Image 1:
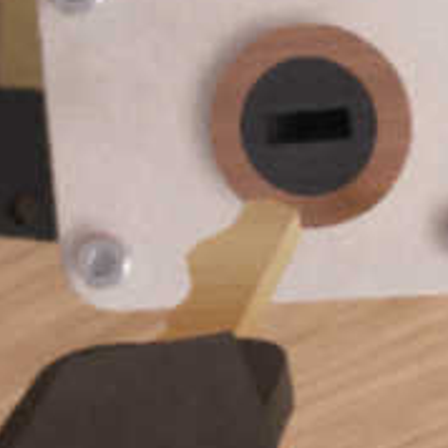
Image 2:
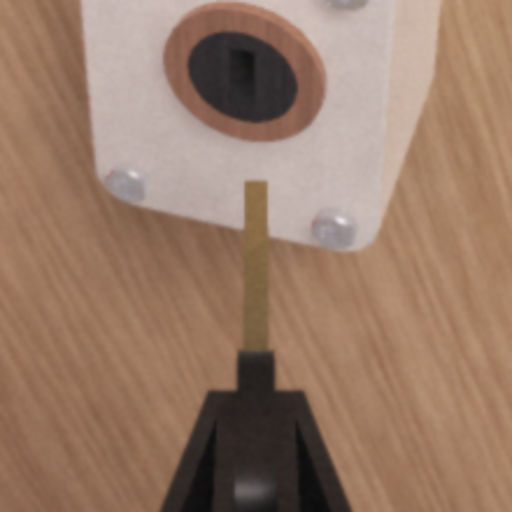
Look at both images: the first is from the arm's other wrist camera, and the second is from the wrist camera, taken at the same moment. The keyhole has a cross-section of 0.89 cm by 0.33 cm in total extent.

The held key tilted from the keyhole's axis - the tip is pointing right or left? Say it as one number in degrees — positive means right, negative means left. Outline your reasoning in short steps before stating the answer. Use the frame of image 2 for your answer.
Tip at (256, 188)
30 mm back along its center line: (256, 400)
If it were straight, that would be at (165, 387)
The difference has a component of 87.2 px right
At about 10.04 px/mm, that's 87.2 / 10.04 = 8.7 mm
Its tail end leans asin(8.7 / 30) = 17° that way, so its tip points left
Answer: -17
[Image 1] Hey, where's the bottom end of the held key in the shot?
(262, 213)
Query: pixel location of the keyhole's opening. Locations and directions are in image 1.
(307, 126)
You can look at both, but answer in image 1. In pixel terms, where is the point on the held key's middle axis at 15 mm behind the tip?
(223, 283)
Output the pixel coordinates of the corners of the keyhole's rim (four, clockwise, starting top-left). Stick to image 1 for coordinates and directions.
(263, 114), (349, 106), (352, 139), (266, 146)
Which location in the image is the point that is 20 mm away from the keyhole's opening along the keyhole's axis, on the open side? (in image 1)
(258, 136)
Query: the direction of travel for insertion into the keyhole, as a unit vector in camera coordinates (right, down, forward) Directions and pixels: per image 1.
[0.30, -0.07, 0.95]
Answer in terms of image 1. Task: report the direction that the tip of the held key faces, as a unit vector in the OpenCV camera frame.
[0.26, -0.37, 0.89]
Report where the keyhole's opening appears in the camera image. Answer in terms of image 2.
(242, 77)
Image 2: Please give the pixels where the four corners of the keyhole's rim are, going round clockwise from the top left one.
(229, 47), (254, 52), (254, 107), (229, 102)
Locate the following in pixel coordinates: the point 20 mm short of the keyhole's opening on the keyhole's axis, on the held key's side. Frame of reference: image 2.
(187, 186)
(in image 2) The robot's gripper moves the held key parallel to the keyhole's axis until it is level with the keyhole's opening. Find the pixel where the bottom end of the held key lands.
(297, 95)
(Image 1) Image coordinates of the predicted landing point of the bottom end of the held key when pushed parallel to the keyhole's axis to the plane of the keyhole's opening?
(303, 198)
